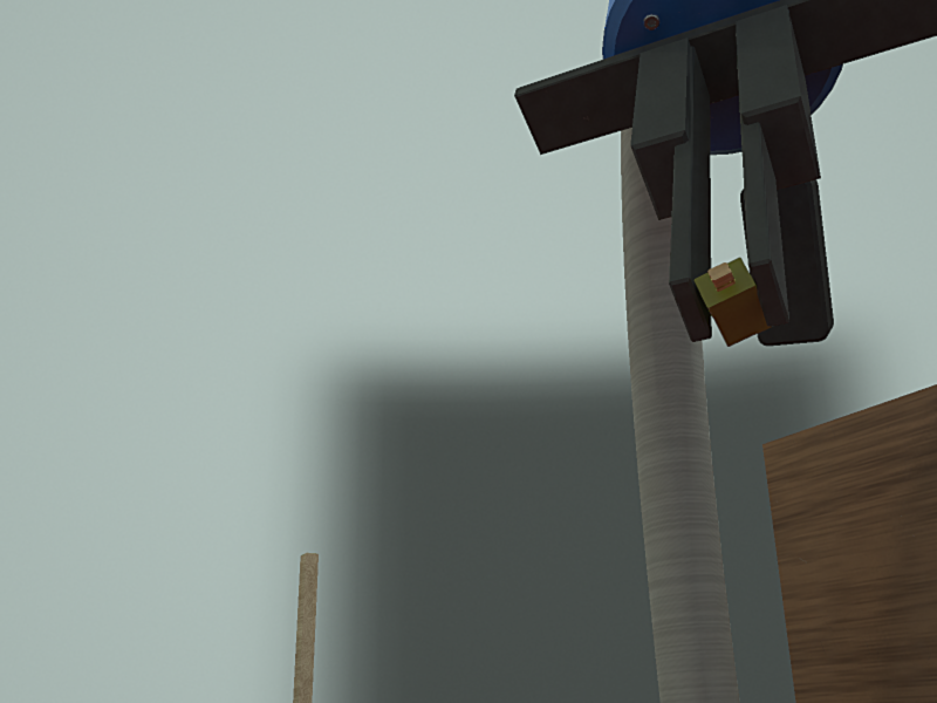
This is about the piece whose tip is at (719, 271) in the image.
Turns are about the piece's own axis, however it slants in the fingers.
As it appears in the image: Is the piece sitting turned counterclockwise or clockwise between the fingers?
Counterclockwise

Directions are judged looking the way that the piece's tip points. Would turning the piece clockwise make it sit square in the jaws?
No
